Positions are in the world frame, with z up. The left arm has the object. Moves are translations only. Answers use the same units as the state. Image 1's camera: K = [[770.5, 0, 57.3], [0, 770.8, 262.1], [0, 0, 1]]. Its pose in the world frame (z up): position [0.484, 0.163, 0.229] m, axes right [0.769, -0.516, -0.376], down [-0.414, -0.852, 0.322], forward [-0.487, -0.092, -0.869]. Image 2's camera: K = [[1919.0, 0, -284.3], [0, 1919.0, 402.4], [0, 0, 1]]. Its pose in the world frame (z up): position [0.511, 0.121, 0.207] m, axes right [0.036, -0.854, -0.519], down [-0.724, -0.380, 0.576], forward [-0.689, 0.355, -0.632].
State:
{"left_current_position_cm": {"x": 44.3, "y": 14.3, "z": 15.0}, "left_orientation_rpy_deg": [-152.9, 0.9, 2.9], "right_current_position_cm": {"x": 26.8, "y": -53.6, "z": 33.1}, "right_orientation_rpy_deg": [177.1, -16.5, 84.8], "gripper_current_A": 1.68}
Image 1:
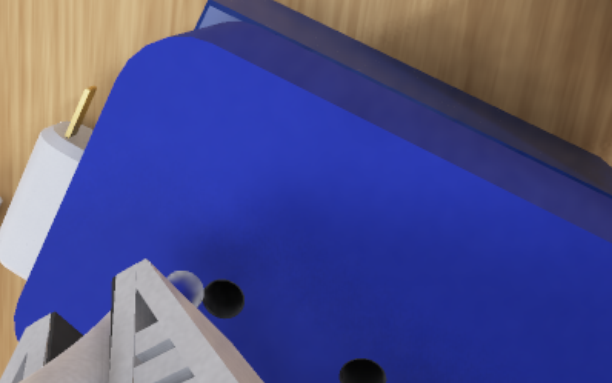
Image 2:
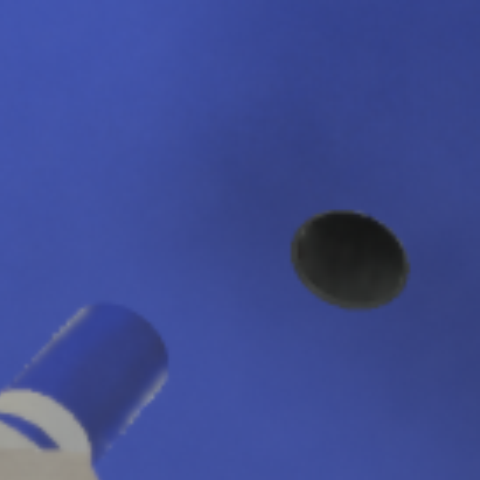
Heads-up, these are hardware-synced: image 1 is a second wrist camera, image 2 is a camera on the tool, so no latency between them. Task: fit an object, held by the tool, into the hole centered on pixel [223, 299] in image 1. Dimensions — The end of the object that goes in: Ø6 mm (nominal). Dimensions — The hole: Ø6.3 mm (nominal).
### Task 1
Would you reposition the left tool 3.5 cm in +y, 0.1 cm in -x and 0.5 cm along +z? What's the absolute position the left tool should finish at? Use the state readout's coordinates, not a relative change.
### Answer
{"x": 44.2, "y": 17.8, "z": 15.5}
